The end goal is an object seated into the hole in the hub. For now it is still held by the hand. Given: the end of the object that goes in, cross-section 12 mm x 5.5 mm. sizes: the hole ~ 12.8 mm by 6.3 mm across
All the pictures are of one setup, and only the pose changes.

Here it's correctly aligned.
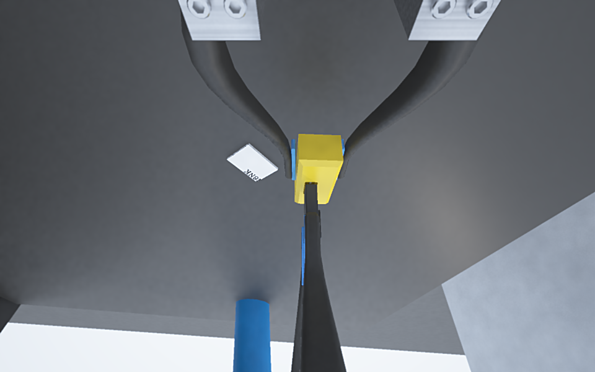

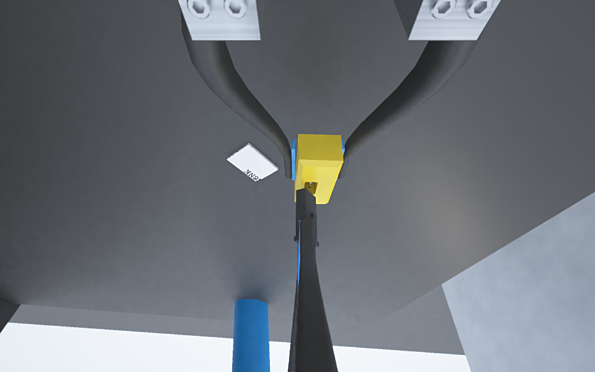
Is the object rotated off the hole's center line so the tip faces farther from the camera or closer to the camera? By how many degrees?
closer, 1°
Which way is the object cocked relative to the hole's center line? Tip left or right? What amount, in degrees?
0°
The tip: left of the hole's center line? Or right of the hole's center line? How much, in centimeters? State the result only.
left, 0.20 cm
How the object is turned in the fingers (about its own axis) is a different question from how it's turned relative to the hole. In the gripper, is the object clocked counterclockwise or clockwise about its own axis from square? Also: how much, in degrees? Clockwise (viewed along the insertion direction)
counterclockwise, 31°
